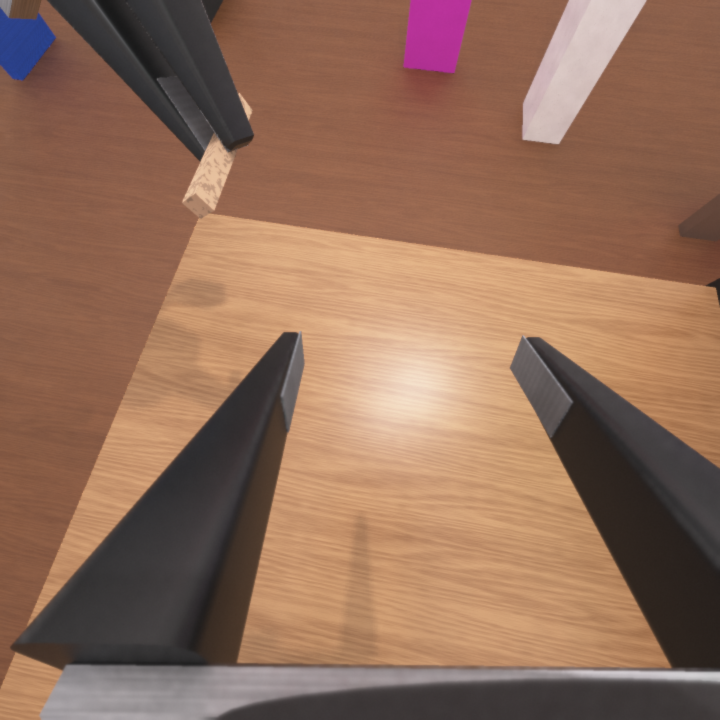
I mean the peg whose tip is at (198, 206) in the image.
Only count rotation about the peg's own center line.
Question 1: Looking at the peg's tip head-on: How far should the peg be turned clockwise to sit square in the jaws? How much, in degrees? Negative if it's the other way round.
-6
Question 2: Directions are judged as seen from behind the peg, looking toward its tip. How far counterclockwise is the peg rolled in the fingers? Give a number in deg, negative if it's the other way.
6
